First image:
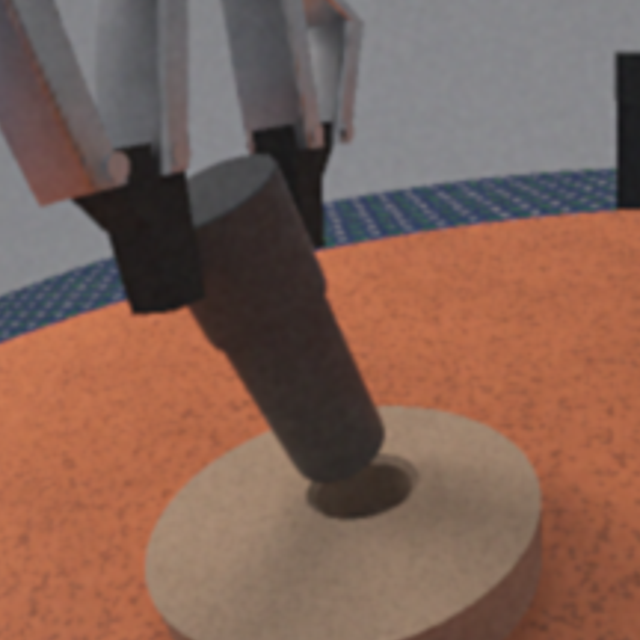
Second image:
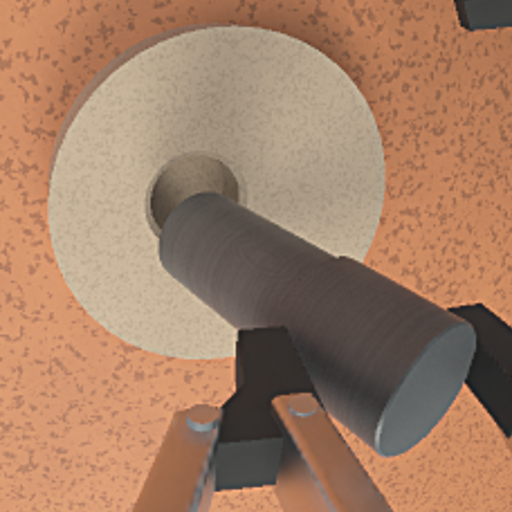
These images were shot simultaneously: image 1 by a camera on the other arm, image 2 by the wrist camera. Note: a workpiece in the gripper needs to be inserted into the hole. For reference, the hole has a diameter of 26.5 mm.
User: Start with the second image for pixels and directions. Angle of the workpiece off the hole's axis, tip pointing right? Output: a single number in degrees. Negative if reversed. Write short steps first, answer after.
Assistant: Tip at (199, 237)
50 mm back along its center line: (330, 325)
If it were straight, that would be at (263, 338)
The difference has a component of 73.2 px right
At about 4.53 px/mm, that's 73.2 / 4.53 = 16.2 mm
Its rear end leans asin(16.2 / 50) = 19° that way, so its tip points left
=> -19
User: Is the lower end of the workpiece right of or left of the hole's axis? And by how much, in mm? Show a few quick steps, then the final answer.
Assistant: Tip at (199, 237), hole at (197, 202)
Gap along the axis ≈ 11.1 mm
Pushed straight in, it lands at (190, 222)
Its miss has a component of 6.5 px left
Scale that way ≈ 3.4 px/mm
Offset = 6.5 / 3.4 = 1.9 mm
=> Left, 1.9 mm
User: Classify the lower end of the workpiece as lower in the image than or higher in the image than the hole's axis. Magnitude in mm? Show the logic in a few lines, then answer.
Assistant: Tip at (199, 237), hole at (197, 202)
Gap along the axis ≈ 11.1 mm
Pushed straight in, it lands at (190, 222)
Its miss has a component of 19.3 px down in the image
Scale that way ≈ 3.28 px/mm
Offset = 19.3 / 3.28 = 5.9 mm
=> Lower, 5.9 mm
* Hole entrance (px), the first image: (362, 484)
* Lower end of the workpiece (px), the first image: (338, 443)
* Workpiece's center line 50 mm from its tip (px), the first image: (260, 297)
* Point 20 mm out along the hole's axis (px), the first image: (348, 419)
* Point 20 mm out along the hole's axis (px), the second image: (217, 229)
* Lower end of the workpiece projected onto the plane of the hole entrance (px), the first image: (346, 478)
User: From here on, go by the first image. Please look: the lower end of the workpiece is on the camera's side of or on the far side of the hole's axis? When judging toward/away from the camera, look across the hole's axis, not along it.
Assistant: Far side
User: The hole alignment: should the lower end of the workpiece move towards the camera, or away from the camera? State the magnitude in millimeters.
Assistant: Towards, 4.9 mm
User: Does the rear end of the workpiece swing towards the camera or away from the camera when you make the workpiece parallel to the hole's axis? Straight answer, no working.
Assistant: Away
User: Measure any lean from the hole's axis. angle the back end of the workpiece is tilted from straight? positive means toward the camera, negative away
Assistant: +15°
